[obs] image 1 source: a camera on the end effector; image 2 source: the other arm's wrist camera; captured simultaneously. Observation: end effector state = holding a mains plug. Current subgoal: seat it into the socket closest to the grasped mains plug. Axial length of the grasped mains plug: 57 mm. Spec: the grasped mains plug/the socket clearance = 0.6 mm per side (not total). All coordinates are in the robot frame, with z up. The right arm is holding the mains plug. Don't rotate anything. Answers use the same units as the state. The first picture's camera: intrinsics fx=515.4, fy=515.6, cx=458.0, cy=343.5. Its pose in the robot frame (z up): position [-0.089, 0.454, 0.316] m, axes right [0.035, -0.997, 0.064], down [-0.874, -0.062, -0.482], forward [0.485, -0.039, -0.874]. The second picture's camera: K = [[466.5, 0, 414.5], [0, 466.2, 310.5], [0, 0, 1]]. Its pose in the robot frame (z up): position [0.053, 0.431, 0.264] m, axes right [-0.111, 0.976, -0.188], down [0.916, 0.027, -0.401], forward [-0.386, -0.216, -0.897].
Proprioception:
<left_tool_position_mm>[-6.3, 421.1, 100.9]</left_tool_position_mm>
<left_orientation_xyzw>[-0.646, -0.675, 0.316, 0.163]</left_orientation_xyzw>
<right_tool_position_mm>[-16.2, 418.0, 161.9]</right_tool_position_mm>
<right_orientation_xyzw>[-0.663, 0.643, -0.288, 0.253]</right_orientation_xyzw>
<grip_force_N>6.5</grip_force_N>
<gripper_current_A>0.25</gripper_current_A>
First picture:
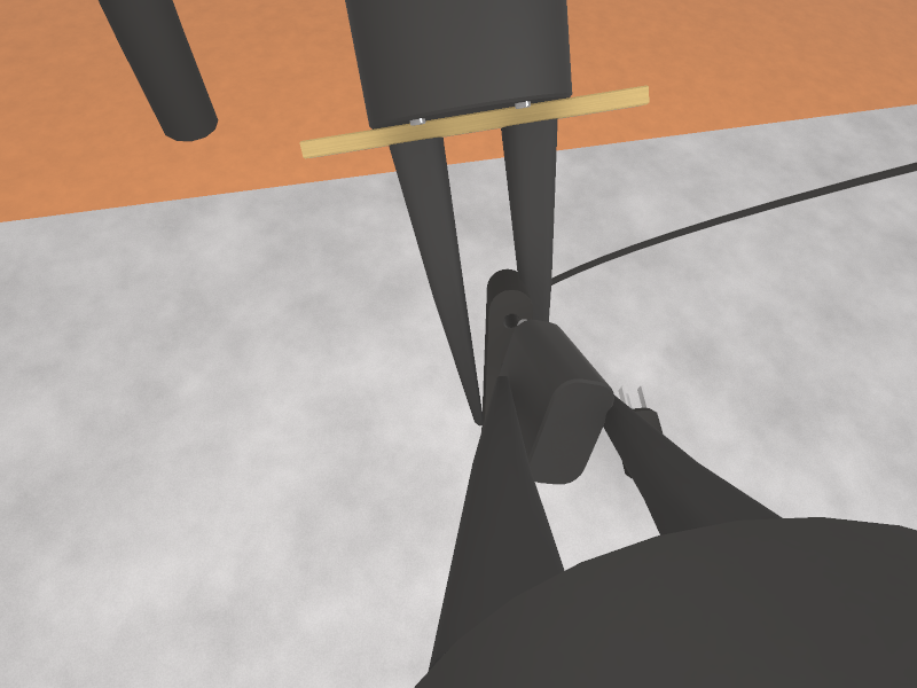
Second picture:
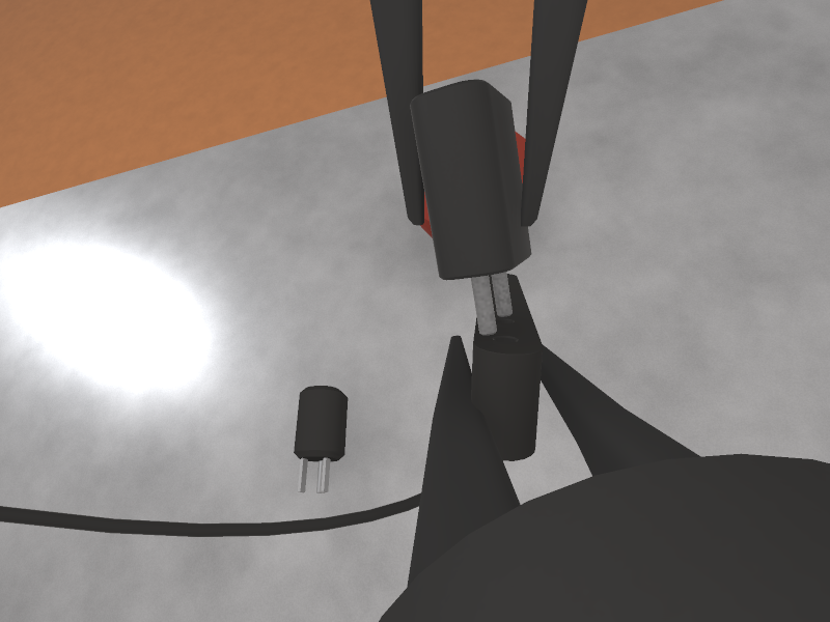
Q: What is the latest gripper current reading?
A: 0.25 A
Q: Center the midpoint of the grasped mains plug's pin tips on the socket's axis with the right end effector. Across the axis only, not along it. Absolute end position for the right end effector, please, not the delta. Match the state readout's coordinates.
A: [-16.1, 419.9, 161.9]
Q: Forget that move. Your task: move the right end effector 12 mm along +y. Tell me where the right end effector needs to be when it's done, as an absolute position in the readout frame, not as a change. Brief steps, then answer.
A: Now at [-16.2, 418.0, 161.9]
Move by [0.0, 12.0, 0.0]
x: -16.2 + 0.0 = -16.2
y: 418.0 + 12.0 = 430.0
z: 161.9 + 0.0 = 161.9
Answer: [-16.2, 430.0, 161.9]
